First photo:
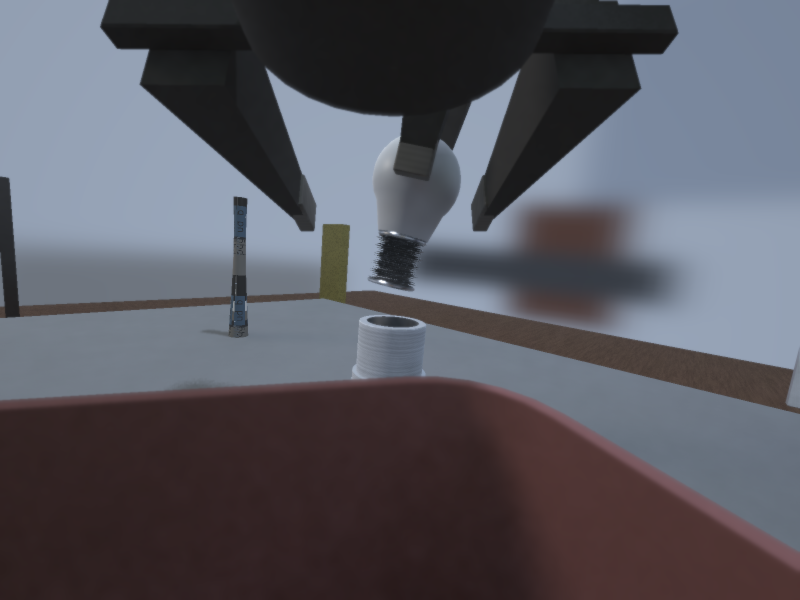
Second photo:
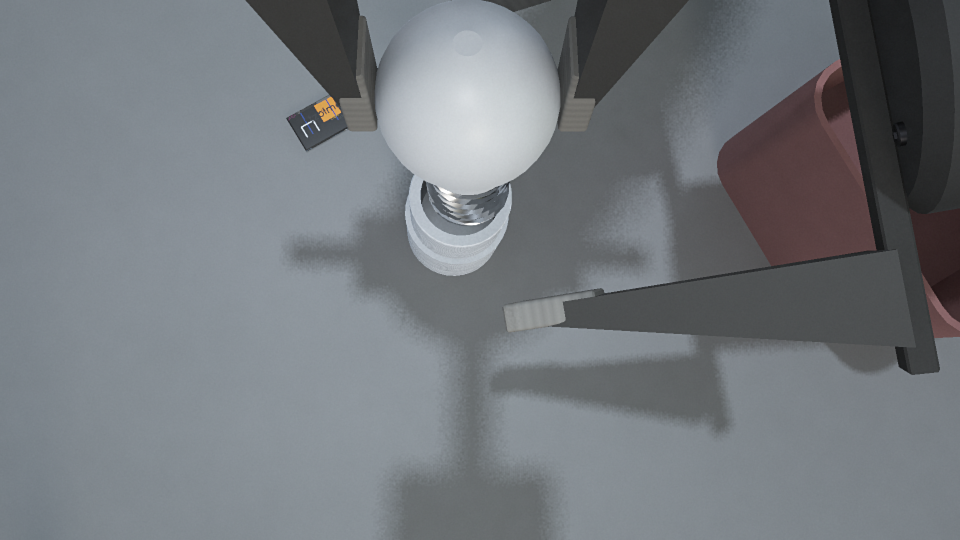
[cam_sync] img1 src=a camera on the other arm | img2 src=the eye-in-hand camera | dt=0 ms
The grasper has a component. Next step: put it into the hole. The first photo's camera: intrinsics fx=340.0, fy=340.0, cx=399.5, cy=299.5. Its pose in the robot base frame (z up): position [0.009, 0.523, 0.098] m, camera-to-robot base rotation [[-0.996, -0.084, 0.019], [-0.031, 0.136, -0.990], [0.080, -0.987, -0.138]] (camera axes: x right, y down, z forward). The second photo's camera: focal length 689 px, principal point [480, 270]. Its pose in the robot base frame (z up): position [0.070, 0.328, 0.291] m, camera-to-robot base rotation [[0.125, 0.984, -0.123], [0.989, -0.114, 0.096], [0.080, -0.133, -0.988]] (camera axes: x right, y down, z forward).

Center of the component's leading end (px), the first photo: [390, 285]
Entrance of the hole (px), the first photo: [392, 321]
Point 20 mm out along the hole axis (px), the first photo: [395, 283]
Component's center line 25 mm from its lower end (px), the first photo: [402, 238]
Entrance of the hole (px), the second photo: [460, 195]
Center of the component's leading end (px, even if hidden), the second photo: [467, 189]
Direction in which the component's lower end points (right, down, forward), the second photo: [-0.02, 0.29, 0.96]
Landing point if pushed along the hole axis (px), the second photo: [464, 203]
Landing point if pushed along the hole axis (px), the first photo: [387, 321]

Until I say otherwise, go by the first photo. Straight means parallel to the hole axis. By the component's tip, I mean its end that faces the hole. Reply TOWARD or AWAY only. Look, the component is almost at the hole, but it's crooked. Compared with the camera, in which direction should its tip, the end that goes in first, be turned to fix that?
AWAY

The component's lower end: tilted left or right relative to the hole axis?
Left

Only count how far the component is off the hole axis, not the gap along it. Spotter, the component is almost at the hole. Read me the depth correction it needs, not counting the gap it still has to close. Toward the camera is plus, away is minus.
-0.8 mm
